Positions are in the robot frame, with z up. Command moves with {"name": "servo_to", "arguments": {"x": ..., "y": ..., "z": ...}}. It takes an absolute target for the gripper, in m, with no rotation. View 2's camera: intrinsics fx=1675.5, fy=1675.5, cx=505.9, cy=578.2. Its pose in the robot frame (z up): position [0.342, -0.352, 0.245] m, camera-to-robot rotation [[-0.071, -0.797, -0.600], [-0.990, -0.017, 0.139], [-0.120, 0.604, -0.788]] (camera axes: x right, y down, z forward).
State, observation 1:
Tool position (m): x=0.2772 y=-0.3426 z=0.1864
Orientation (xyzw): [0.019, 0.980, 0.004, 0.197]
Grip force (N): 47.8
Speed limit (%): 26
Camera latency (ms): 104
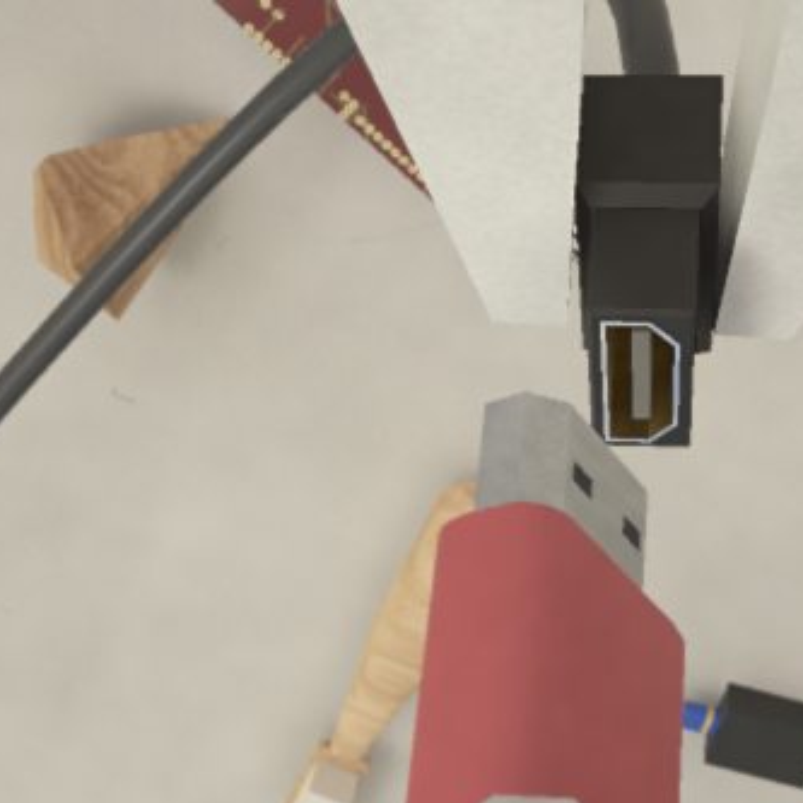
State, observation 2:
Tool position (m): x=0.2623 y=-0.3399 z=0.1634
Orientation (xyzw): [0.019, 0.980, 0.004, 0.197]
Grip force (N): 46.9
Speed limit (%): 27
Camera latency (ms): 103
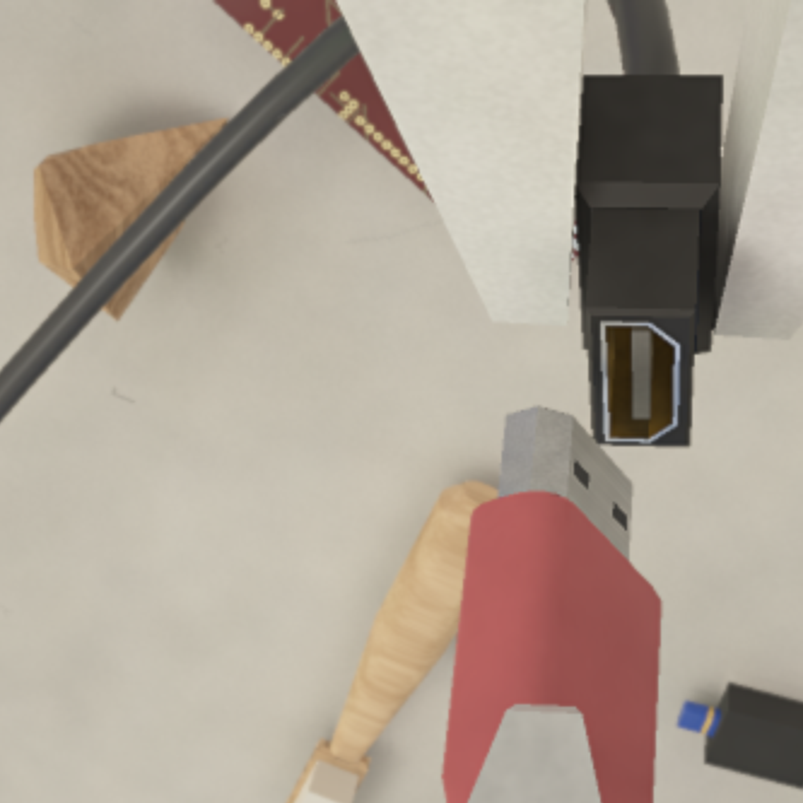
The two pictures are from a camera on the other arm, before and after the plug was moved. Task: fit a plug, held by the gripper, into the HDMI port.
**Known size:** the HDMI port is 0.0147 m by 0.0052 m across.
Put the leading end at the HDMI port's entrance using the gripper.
{"name": "servo_to", "arguments": {"x": 0.2647, "y": -0.3444, "z": 0.1571}}
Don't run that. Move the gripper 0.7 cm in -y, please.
{"name": "servo_to", "arguments": {"x": 0.2623, "y": -0.3469, "z": 0.1634}}
